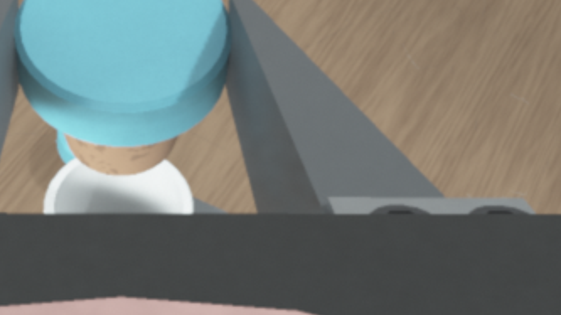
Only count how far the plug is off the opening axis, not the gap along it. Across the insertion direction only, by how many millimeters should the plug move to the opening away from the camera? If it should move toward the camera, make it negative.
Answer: +2.4 mm
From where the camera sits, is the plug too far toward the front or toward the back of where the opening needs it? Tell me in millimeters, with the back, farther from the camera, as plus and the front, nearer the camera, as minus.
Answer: -2.4 mm
